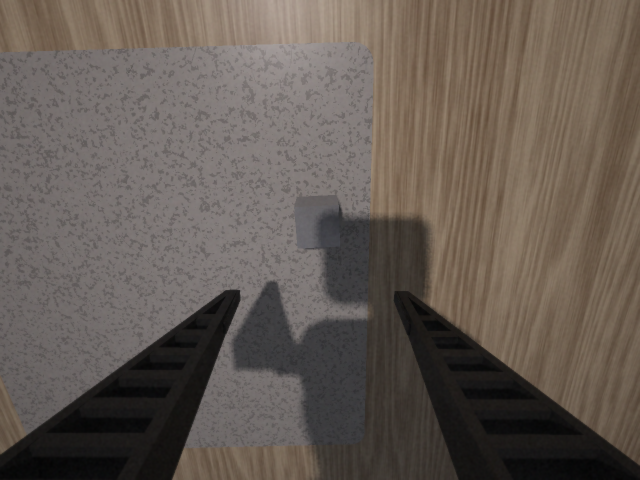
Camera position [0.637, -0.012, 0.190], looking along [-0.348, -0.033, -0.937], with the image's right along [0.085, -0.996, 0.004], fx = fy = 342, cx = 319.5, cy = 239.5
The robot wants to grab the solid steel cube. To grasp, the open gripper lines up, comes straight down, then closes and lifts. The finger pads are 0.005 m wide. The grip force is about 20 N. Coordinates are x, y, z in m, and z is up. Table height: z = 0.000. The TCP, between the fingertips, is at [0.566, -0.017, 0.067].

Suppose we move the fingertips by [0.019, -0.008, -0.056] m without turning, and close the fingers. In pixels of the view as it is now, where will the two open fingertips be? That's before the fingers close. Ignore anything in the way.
[276, 214] and [391, 215]

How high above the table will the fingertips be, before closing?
0.010 m

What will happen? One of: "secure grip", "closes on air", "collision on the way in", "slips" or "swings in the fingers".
secure grip

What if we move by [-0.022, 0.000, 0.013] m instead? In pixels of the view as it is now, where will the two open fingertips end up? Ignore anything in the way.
[233, 358] and [391, 359]

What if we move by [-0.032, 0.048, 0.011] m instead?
[117, 367] and [271, 368]

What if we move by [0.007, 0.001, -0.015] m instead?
[244, 264] and [386, 265]
